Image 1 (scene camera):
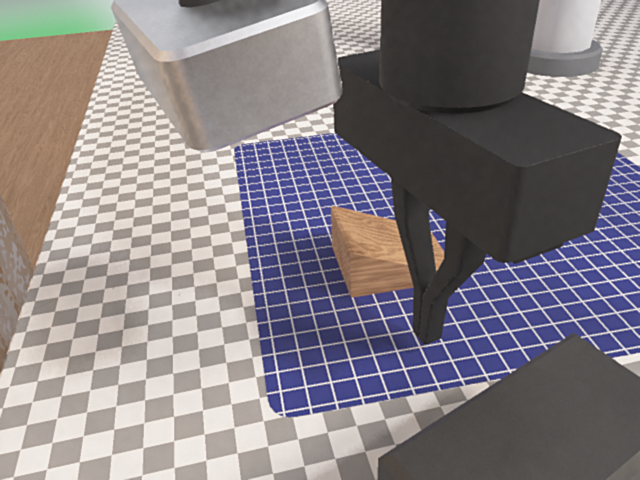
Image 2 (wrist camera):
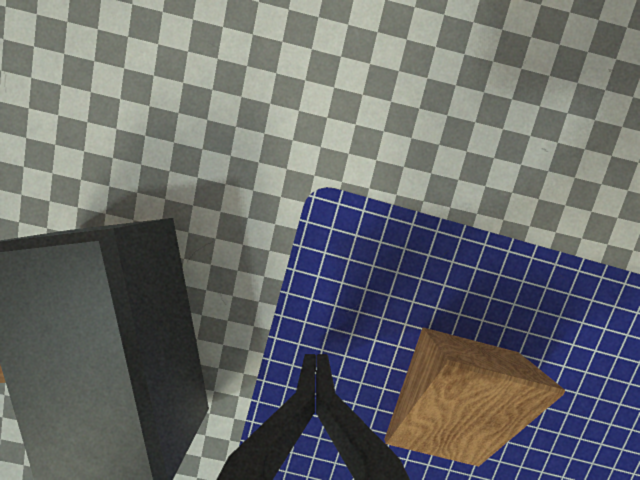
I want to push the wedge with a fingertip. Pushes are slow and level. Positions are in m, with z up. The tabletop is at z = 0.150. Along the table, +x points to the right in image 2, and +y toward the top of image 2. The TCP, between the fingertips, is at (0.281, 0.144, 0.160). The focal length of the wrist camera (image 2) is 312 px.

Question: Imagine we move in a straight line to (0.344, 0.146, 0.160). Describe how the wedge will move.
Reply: It slides, and turns clockwise by about 30° (seen from above).

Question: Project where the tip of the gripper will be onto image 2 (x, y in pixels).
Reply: (462, 359)

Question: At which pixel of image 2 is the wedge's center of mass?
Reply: (464, 394)

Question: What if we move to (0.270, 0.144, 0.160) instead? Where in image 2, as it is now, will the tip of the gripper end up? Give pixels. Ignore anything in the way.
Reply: (289, 364)
